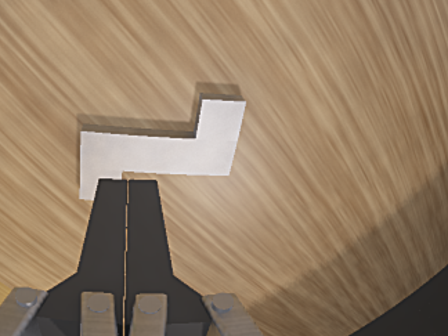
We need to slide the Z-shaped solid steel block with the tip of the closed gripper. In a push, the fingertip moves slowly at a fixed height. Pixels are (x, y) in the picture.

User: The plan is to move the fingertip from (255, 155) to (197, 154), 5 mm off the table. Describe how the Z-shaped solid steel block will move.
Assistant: It slides along with almost no turn.
